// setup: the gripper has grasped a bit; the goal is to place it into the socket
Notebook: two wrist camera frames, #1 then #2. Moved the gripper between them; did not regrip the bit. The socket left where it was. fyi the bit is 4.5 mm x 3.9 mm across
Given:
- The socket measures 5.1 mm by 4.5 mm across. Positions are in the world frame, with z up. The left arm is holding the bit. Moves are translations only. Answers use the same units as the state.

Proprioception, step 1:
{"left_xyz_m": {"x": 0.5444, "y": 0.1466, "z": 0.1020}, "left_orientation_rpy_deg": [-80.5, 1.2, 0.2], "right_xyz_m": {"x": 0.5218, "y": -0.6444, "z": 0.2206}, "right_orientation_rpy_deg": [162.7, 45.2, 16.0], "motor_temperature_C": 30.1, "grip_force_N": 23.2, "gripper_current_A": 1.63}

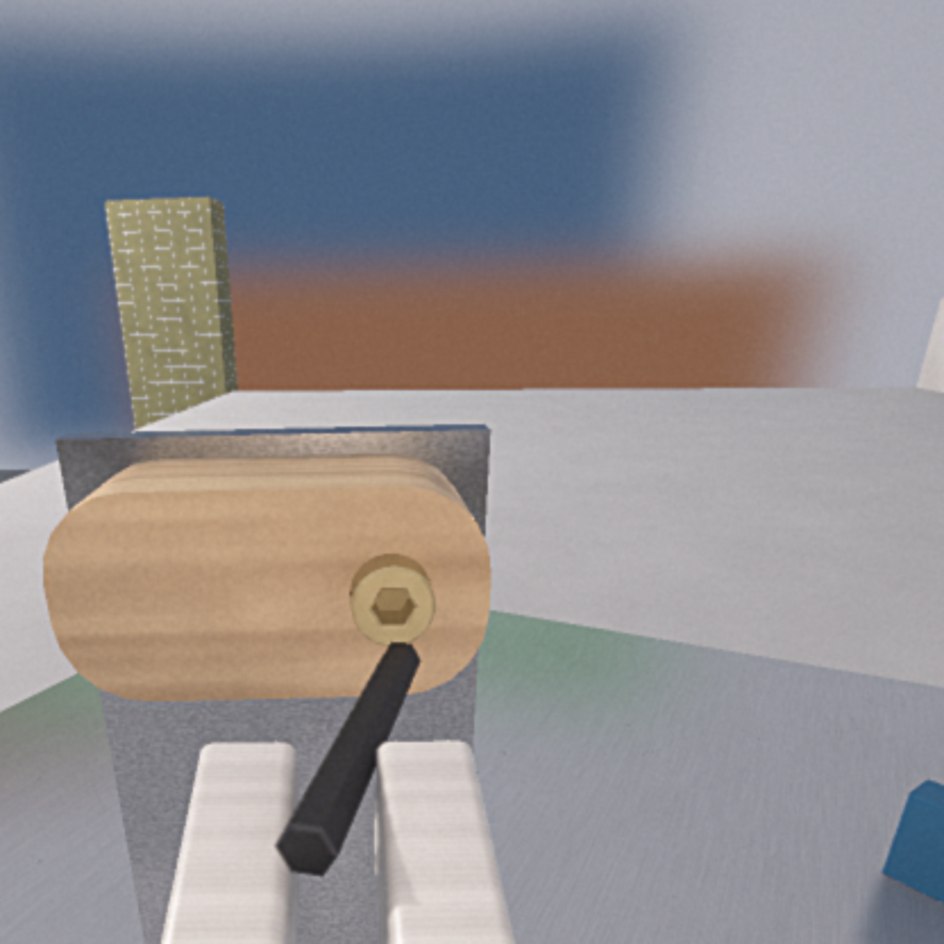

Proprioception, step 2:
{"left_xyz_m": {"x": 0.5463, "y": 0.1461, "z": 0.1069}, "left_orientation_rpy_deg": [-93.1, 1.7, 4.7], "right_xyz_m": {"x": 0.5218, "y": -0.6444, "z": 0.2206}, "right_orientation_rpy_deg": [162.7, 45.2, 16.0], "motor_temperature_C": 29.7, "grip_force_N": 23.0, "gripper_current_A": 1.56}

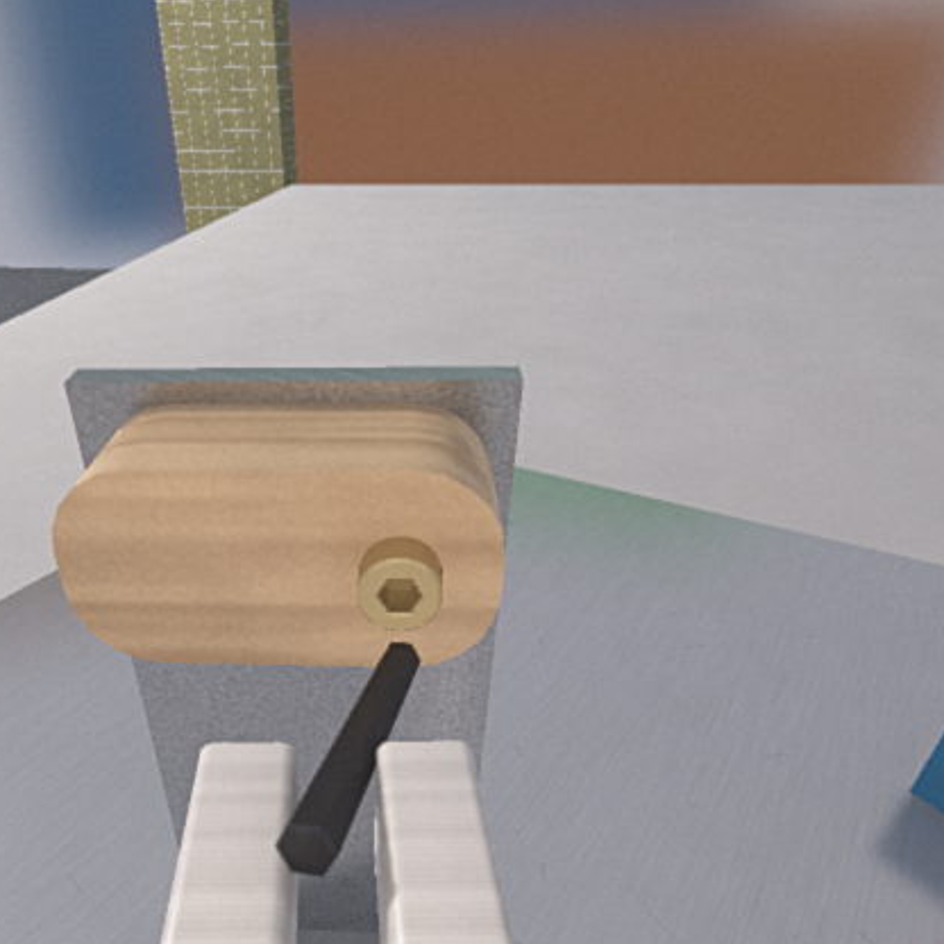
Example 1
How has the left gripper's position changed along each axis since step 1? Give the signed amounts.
{"x": 0.0019, "y": -0.0005, "z": 0.0049}
